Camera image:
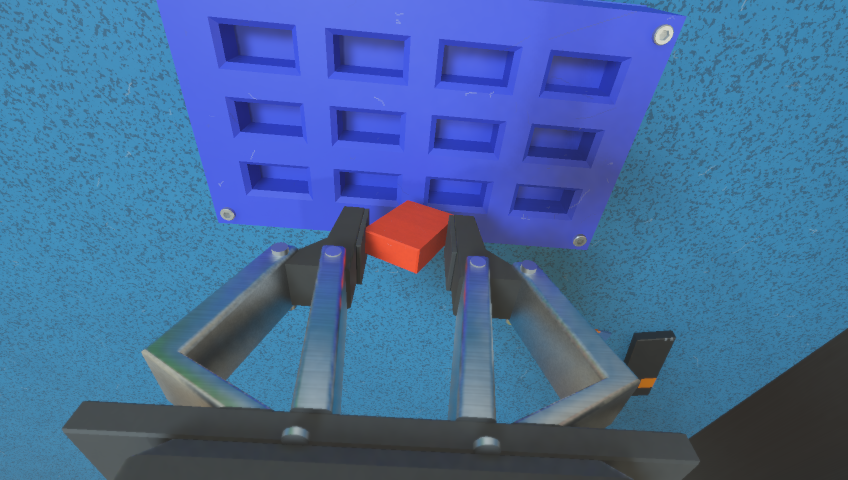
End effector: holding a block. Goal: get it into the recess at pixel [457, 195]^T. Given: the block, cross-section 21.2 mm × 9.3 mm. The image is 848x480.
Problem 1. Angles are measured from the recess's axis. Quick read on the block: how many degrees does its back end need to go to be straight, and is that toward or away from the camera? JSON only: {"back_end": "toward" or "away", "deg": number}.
{"back_end": "away", "deg": 11.8}

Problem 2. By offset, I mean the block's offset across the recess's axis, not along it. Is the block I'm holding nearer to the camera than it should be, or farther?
It's farther than it should be.

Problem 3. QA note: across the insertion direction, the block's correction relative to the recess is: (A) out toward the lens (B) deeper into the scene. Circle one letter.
A

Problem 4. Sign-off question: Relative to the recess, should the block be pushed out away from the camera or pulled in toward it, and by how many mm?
In toward the camera, 2.4 mm

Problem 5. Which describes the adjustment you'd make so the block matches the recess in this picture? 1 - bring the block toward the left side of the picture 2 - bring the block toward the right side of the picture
2

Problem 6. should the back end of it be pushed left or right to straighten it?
right

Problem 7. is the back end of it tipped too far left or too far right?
left
